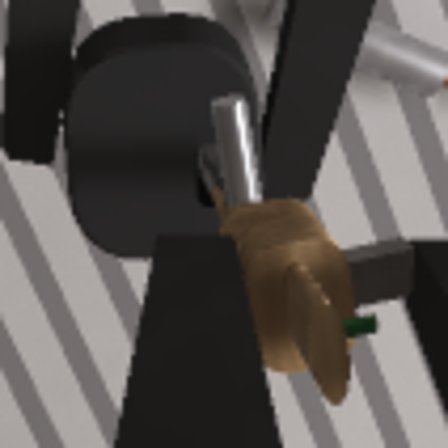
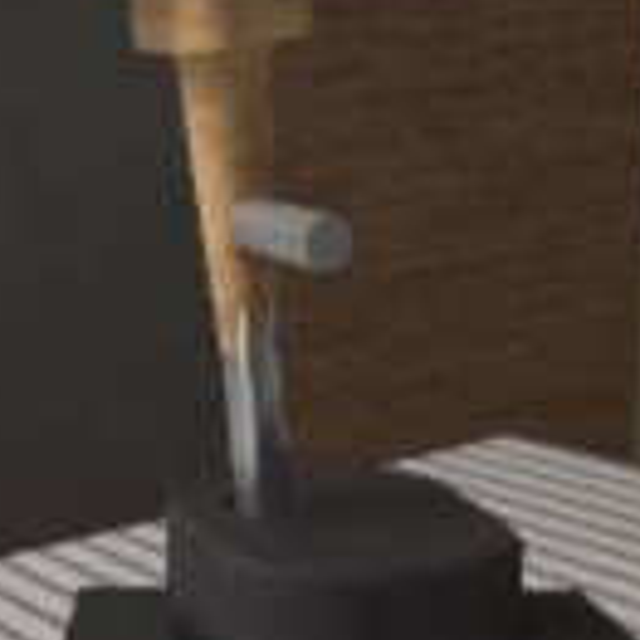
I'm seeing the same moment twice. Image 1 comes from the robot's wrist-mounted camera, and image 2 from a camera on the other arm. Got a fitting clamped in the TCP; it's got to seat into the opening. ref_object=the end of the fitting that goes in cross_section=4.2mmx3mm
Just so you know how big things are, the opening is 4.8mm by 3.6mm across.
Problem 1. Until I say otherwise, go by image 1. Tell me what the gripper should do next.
Tilt the fitting's back end 7.1° left, pivoting on its tip. Twist it 6.3° clockwise, as seen from its back end. Move the fitting 3.1 mm to the far side. Then push it straight in.
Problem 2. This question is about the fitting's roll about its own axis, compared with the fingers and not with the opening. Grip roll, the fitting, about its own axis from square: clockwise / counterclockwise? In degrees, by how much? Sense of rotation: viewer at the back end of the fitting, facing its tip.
Can't tell exactly from this view: somewhere between 1.0° counterclockwise and 30.0° counterclockwise. I'd look again from closer, or from another side.
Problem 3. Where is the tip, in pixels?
[211, 161]
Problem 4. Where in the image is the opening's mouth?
[211, 186]
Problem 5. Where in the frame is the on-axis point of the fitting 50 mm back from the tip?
[317, 334]
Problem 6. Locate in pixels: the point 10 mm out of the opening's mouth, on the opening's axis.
[216, 216]
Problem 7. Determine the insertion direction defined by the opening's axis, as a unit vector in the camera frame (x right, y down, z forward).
[0.02, -0.34, 0.94]
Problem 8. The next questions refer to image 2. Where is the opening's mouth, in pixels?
[250, 502]
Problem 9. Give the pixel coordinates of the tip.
[264, 510]
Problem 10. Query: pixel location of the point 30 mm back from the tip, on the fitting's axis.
[226, 83]
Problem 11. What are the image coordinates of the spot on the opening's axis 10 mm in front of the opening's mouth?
[254, 370]
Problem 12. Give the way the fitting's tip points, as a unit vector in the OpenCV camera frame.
[0.13, 0.92, 0.37]
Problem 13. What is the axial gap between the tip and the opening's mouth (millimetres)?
0.3 mm
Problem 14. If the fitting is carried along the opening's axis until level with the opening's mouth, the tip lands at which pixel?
[264, 514]
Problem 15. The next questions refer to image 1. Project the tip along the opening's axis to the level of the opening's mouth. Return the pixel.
[211, 160]
